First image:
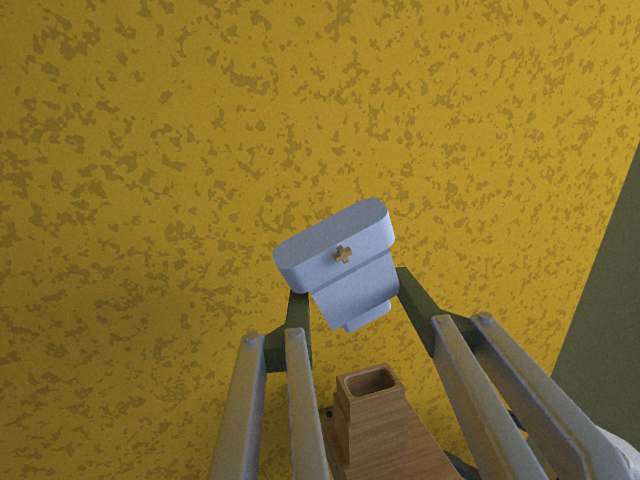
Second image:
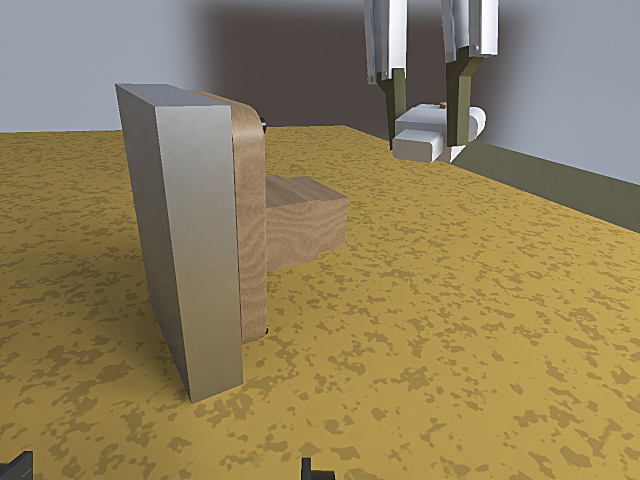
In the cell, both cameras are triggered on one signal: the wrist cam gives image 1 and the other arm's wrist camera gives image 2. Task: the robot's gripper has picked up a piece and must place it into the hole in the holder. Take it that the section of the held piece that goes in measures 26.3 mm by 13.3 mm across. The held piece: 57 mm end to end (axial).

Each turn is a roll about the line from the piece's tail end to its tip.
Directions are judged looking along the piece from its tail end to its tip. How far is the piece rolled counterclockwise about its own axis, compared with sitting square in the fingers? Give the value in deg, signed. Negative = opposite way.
16
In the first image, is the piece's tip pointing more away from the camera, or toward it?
away
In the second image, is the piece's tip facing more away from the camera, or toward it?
toward
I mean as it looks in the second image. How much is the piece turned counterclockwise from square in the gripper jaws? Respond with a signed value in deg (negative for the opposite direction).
-16
